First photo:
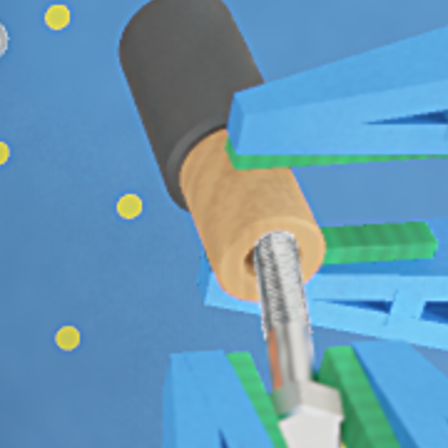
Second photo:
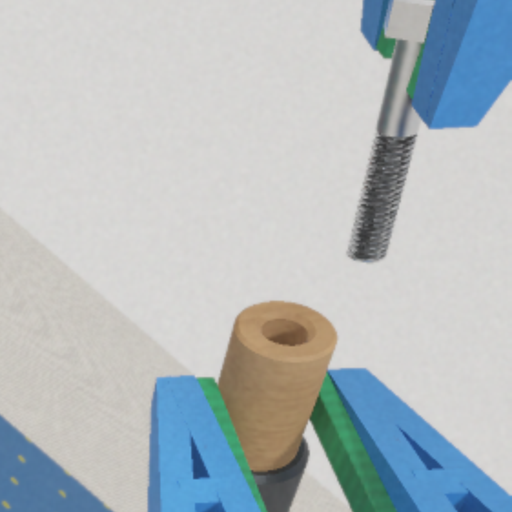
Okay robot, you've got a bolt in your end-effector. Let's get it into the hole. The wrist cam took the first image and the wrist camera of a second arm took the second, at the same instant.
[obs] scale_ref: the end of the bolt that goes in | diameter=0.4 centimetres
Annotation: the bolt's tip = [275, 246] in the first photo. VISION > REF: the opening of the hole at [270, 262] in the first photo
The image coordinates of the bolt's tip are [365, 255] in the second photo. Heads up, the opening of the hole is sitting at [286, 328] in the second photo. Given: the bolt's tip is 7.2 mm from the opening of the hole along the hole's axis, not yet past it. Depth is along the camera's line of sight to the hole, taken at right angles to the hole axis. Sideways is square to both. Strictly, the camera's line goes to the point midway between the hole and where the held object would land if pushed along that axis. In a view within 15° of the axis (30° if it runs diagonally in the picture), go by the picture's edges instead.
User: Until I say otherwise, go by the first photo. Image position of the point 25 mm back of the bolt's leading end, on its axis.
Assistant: [300, 425]
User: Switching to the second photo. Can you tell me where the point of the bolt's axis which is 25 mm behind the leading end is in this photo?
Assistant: [426, 10]
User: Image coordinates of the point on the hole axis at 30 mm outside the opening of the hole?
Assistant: [369, 67]
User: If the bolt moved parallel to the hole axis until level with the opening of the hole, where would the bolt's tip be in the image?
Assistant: [346, 309]
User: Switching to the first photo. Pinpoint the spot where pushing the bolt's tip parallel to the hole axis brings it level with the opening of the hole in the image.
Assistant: [256, 203]
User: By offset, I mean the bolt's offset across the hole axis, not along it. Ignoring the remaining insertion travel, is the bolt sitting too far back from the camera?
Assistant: No.
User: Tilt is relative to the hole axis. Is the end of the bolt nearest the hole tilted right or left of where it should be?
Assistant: right
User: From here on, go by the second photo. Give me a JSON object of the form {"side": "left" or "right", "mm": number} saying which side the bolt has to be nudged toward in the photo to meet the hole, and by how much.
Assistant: {"side": "left", "mm": 5.3}
